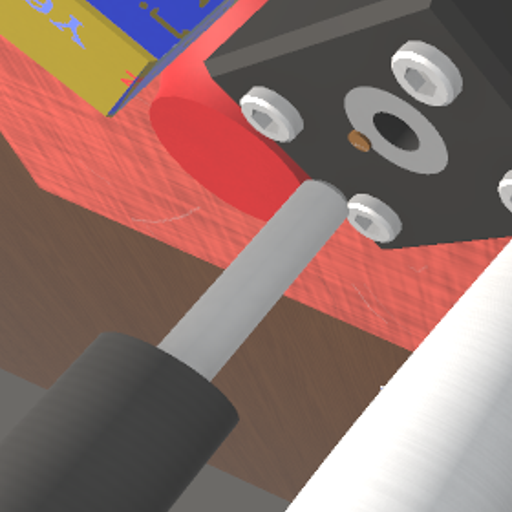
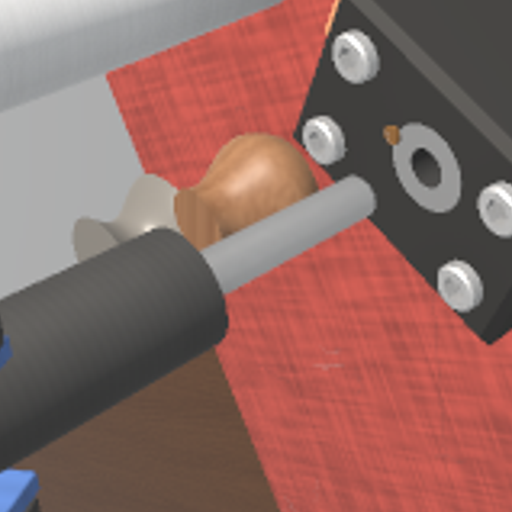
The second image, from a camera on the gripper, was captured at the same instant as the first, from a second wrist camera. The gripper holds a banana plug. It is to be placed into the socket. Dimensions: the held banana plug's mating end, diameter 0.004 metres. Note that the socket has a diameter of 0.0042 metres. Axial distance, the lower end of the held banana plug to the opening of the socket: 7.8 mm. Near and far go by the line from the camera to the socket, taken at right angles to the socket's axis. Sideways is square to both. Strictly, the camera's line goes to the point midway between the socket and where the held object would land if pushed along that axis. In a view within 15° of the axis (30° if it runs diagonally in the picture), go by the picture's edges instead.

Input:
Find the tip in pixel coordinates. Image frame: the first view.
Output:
(330, 193)

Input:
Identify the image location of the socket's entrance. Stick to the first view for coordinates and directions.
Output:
(396, 131)

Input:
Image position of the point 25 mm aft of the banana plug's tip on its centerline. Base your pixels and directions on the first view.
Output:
(93, 468)

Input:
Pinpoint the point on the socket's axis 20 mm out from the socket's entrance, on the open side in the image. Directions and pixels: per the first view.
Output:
(234, 322)

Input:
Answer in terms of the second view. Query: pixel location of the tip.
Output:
(364, 193)

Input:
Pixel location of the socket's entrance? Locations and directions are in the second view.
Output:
(426, 168)

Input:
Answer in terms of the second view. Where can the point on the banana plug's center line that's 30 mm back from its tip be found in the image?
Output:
(22, 372)

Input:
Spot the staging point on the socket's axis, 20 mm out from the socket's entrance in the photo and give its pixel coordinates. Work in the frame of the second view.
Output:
(247, 259)

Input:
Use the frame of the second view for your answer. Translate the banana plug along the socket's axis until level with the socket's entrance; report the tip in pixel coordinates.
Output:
(426, 162)

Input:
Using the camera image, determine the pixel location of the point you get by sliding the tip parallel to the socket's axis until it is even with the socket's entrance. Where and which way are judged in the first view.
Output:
(389, 125)

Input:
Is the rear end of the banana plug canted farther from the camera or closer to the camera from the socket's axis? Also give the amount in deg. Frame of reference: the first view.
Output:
closer, 1.3°

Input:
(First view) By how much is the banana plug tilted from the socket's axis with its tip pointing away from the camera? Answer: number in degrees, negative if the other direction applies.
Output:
1.3

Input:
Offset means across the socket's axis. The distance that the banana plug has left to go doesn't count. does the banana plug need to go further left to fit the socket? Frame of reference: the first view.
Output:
no

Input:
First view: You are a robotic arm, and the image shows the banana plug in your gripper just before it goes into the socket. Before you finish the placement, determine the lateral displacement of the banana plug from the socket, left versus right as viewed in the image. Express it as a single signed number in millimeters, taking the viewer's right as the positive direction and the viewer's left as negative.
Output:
-0.7 mm

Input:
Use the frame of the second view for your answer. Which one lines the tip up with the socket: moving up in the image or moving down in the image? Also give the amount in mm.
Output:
down, 0.5 mm

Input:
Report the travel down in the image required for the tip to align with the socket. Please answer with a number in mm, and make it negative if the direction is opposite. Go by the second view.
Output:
0.5
